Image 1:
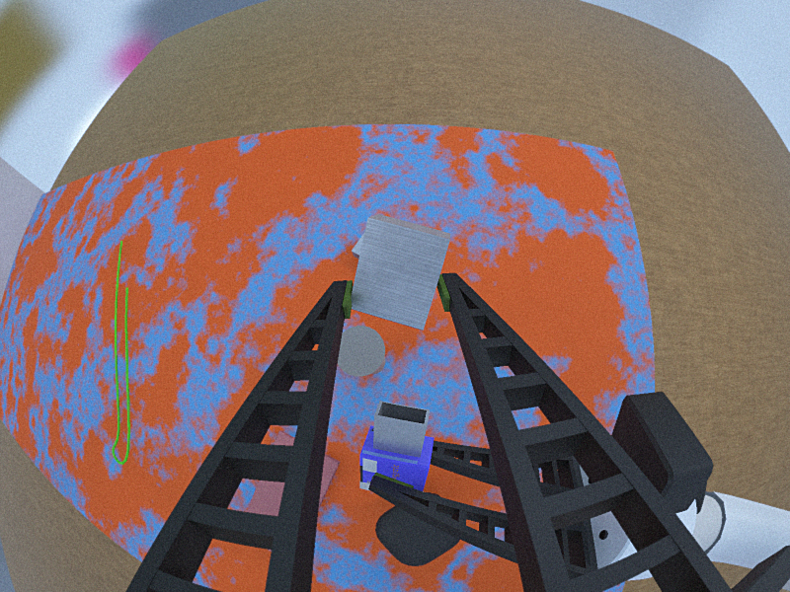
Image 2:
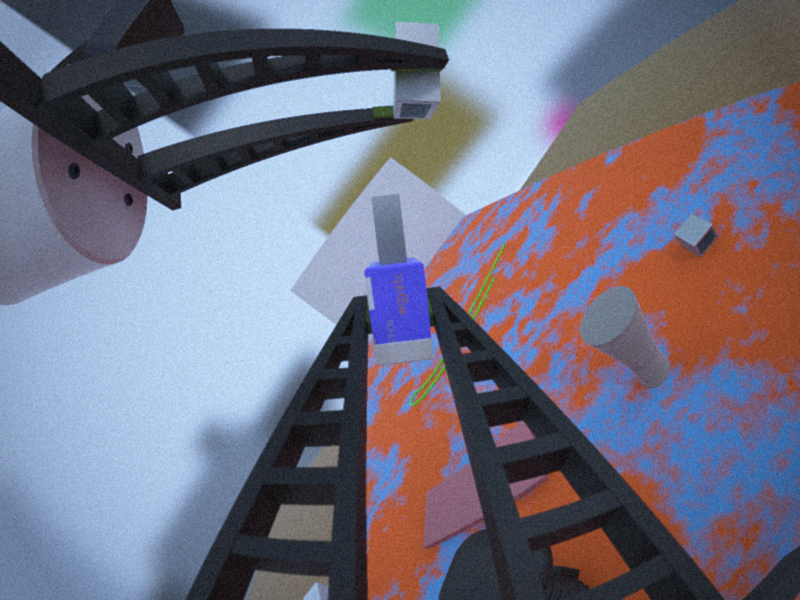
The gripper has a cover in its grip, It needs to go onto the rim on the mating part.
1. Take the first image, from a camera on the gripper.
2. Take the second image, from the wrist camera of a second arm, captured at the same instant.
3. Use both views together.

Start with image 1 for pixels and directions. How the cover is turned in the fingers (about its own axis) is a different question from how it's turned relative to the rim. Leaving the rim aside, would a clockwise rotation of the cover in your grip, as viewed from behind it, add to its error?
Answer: Yes

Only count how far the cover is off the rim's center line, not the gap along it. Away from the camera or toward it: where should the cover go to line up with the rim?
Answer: Toward it

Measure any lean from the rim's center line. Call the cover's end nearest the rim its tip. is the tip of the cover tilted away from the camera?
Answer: no

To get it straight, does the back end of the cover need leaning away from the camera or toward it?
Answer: Toward the camera

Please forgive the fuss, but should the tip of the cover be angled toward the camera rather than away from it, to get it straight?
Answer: No

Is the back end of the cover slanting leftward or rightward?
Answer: It slants rightward.

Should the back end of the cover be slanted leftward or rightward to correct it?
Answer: It should be slanted leftward.

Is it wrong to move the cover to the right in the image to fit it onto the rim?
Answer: No
